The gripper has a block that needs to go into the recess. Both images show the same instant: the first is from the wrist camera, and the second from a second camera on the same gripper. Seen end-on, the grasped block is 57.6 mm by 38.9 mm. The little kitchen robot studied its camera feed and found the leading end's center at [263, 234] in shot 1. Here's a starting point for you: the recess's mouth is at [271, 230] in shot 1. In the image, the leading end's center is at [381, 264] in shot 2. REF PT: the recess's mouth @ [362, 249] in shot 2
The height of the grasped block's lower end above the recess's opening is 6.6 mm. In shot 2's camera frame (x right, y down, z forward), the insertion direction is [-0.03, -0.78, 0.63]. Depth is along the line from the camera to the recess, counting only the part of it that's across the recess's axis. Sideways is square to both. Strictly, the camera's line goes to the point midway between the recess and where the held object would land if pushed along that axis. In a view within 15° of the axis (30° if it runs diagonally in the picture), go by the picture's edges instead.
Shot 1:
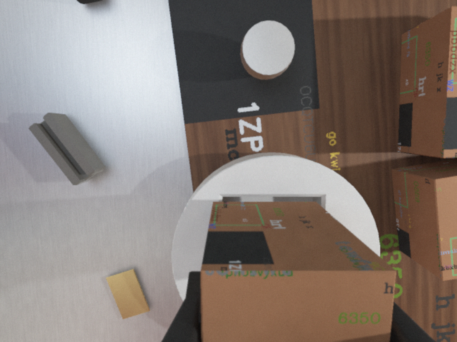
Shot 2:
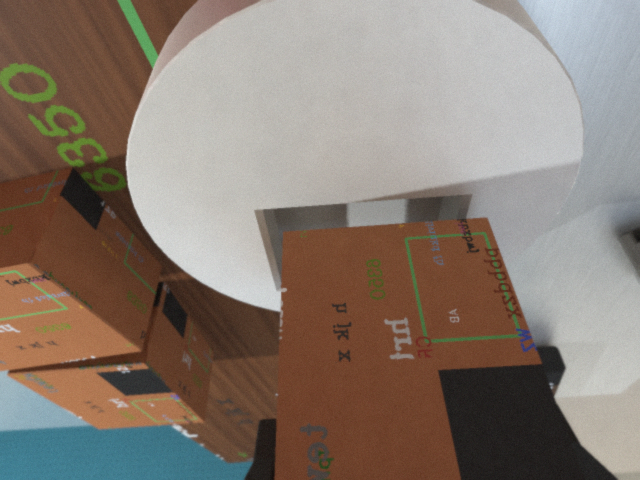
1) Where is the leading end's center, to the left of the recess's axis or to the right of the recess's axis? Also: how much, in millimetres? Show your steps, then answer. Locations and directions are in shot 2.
Leading end at [381, 264], recess at [362, 249]
Gap along the axis ≈ 6.6 mm
Pushed straight in, it lands at [379, 248]
Its miss has a component of 17.3 px right
Scale that way ≈ 3.08 px/mm
Offset = 17.3 / 3.08 = 5.6 mm
=> right, 5.6 mm
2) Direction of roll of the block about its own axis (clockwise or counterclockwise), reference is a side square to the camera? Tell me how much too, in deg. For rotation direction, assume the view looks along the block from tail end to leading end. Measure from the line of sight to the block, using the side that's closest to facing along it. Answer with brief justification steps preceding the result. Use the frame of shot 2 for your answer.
Across its leading end, its midline runs from [293, 270] to [472, 258]
Square to the camera, that would run from [294, 276] to [473, 251]
So it's rolled about 7° clockwise
=> clockwise, 7°
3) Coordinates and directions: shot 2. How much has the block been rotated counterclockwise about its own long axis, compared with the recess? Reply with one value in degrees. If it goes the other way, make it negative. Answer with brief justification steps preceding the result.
Across its leading end, its midline runs from [293, 270] to [472, 258]
Matched to the recess, that would run from [293, 270] to [472, 258]
So it's rolled about 0°
=> 0
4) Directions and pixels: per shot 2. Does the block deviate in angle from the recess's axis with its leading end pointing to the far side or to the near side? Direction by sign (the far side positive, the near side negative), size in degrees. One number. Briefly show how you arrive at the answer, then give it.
If it were straight, the block would be seen about 55° from end-on
It's seen about 54° from end-on
Its tail end leans 55 - 54 = 1° to the near side, so its leading end points to the far side
=> 1
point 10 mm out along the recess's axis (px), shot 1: [274, 236]
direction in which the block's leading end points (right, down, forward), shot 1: [0.00, -0.14, 0.99]
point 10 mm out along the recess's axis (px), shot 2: [365, 274]
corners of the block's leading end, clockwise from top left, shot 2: [285, 231], [484, 217], [461, 291], [299, 302]
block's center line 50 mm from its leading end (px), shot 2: [406, 428]
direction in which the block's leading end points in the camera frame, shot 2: [-0.03, -0.76, 0.65]
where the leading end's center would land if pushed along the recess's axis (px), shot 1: [262, 230]
